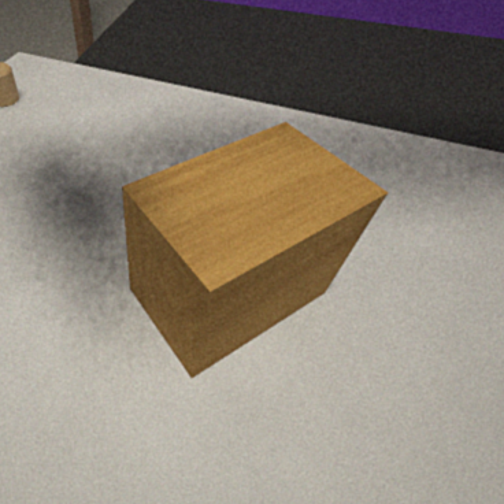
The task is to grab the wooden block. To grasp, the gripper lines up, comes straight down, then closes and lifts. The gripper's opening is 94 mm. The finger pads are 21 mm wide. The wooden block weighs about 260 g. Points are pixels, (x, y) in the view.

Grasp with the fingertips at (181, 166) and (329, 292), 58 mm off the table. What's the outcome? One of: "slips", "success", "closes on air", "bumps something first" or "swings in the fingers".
success
